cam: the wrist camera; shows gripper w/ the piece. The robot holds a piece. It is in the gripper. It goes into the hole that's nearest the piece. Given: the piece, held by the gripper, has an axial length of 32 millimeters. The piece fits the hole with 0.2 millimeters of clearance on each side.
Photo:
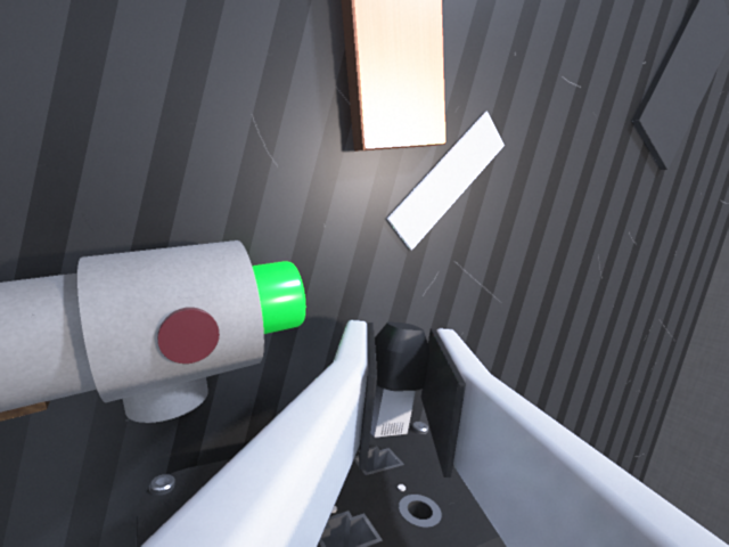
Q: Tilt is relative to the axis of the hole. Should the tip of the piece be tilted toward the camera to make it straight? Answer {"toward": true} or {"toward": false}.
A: {"toward": false}
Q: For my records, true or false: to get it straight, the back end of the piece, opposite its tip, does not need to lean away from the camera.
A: True
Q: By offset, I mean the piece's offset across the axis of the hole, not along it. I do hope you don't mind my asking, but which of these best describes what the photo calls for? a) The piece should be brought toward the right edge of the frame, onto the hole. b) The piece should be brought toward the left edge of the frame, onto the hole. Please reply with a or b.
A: b
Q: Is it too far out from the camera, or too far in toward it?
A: Too far in toward the camera, 1.3 mm.
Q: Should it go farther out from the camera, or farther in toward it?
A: Farther out from the camera, 1.3 mm.
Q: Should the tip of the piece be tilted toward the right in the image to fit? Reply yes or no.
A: yes
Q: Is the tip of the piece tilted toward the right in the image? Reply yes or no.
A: no
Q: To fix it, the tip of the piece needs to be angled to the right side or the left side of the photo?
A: It needs to be angled to the right side.
